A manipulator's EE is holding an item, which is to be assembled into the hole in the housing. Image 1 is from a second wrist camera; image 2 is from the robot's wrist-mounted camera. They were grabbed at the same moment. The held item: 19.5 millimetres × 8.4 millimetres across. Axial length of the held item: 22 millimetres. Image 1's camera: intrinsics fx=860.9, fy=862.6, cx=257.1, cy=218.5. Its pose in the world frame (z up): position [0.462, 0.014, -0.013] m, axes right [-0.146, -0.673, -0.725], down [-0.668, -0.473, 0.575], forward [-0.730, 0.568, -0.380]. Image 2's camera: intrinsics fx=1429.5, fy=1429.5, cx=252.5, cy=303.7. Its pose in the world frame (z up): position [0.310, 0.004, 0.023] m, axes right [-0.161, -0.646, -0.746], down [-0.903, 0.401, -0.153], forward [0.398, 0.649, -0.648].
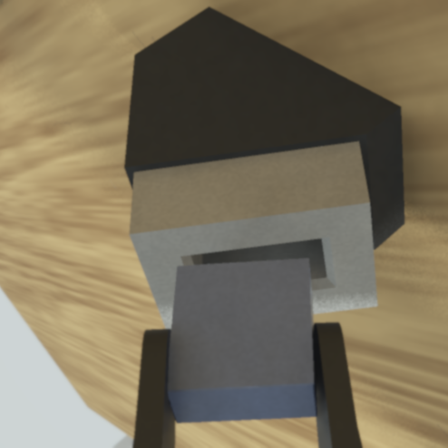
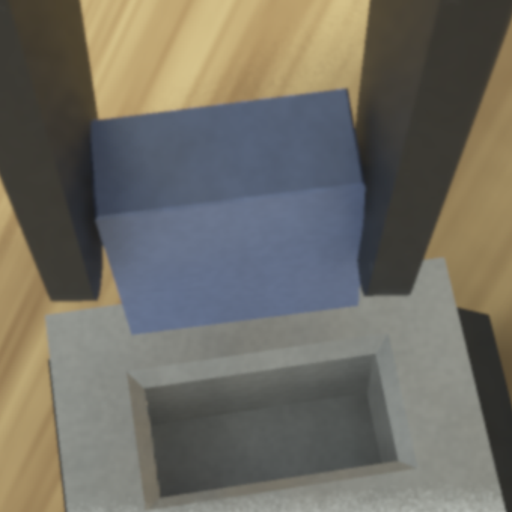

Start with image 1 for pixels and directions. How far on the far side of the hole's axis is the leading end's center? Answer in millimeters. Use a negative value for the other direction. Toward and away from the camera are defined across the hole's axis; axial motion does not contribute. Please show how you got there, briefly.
Image 1: leading end at [245, 279], hole at [260, 272]
Image 2: leading end at [239, 277], hole at [270, 419]
Let g be the gap along the axis, d the offset away from image 1's camera, and s the offset to the right in image 1
s ≈ -2.4 mm
In image 1 it looks 0.9 mm out along the axis: 0.77 g + 0.63 d + 0.01 s = 0.9
In image 2 it looks 12.1 mm out along the axis: 0.33 g - 0.94 d + 0.09 s = 12.1
Solving: g = 9.3 mm, d = -9.9 mm
Final answer: -9.9
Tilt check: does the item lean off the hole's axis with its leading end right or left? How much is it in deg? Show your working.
Leading end at [245, 279]
20 mm back along its center line: [243, 394]
If it were straight, that would be at [250, 395]
The difference has a component of 7.6 px left
At about 7.42 px/mm, that's 7.6 / 7.42 = 1.0 mm
Its tail end leans asin(1.0 / 20) = 3° that way, so its leading end points right
Final answer: 3° right
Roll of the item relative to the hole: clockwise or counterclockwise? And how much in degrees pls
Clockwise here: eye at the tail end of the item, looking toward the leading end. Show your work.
Across its leading end, its midline runs from [182, 282] to [310, 275]
Matched to the hole, that would run from [182, 284] to [310, 273]
So it's rolled about 2° clockwise
Final answer: 2° clockwise
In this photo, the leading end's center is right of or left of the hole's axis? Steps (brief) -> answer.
Leading end at [245, 279], hole at [260, 272]
Gap along the axis ≈ 9.2 mm
Pushed straight in, it lands at [244, 233]
Its miss has a component of 14.5 px left
Scale that way ≈ 6.17 px/mm
Offset = 14.5 / 6.17 = 2.4 mm
Final answer: Left
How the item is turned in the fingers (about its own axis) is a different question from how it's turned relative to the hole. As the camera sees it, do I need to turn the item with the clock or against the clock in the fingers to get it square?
with
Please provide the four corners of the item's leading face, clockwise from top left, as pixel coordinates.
[177, 265], [308, 257], [312, 292], [186, 299]
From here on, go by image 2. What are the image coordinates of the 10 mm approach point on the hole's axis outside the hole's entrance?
[272, 379]
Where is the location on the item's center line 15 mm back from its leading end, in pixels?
[229, 194]
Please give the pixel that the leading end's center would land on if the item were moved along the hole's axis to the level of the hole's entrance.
[239, 319]
